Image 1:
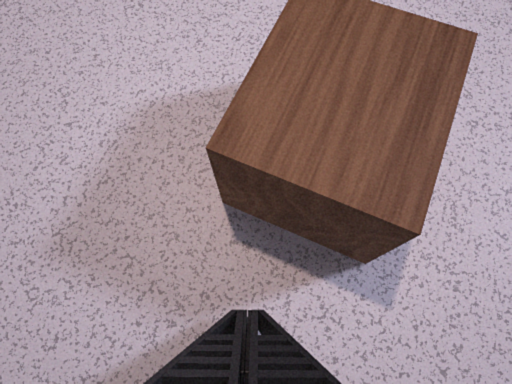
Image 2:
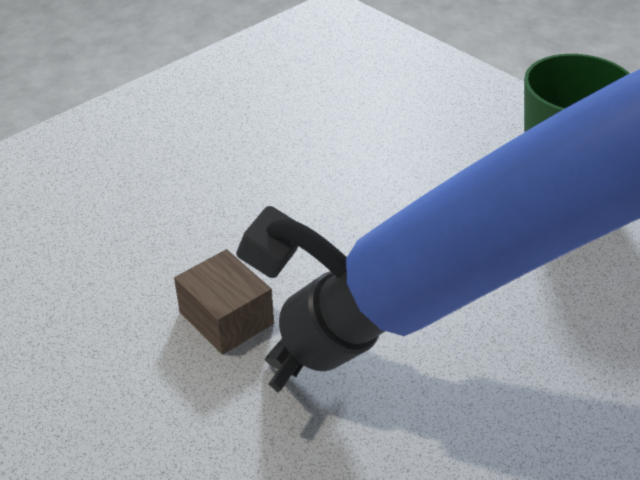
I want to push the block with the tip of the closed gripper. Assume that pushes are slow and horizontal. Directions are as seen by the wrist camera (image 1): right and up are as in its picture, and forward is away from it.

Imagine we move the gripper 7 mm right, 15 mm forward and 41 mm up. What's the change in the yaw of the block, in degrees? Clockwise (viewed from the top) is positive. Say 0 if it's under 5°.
14
